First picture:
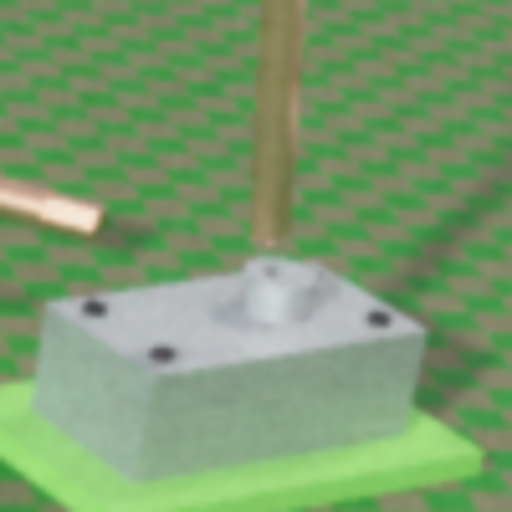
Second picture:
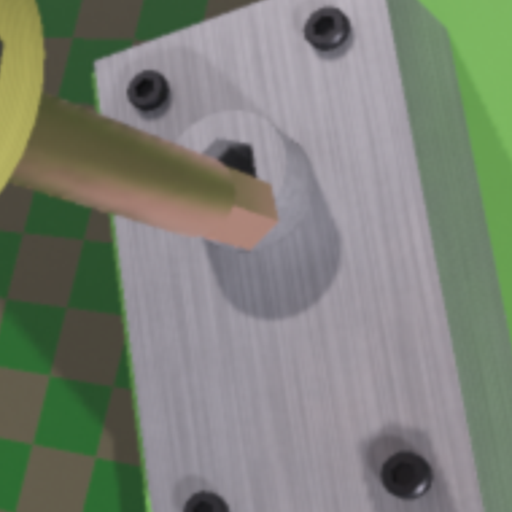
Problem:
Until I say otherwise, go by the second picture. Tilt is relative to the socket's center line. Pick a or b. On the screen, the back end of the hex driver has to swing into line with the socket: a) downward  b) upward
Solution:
b

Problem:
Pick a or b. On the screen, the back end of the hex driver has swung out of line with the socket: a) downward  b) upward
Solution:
a

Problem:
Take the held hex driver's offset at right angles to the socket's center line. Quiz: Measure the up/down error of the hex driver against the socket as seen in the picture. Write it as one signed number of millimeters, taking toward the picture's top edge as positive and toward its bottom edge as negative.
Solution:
-9 mm

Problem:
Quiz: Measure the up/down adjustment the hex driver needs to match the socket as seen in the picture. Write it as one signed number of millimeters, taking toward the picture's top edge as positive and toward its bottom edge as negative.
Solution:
+9 mm

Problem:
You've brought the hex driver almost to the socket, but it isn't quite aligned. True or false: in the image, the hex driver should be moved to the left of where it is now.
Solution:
True

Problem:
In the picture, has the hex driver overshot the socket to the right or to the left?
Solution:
It has overshot to the right.
